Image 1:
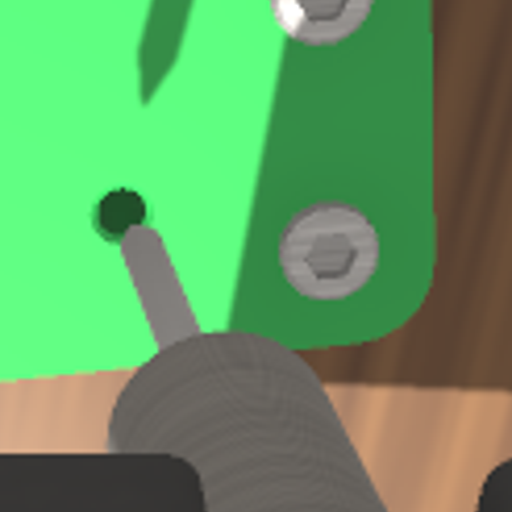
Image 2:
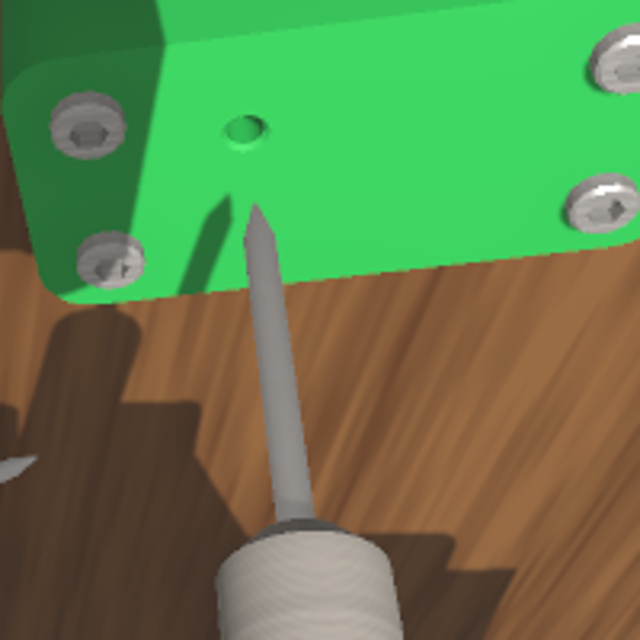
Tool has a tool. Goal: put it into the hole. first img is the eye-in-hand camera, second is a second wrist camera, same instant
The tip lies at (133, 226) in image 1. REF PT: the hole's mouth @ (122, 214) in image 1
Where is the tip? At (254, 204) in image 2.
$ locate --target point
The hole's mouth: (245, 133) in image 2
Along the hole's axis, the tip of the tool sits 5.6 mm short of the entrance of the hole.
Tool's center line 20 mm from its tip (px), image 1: (192, 371)
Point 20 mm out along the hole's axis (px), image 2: (285, 367)
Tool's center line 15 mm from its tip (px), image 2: (278, 388)
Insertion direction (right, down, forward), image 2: [-0.03, -0.74, 0.67]
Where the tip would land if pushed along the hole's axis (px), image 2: (244, 146)
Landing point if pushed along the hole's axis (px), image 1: (122, 192)
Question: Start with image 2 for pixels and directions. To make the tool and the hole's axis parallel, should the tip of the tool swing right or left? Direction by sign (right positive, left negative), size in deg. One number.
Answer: -2
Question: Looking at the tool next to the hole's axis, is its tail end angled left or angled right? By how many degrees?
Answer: Left, 2°
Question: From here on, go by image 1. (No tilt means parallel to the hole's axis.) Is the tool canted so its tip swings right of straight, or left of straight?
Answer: Left
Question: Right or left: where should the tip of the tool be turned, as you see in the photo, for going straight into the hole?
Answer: right
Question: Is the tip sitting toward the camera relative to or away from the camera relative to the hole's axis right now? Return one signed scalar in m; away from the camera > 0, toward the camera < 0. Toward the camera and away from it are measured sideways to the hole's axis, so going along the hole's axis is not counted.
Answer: -0.001
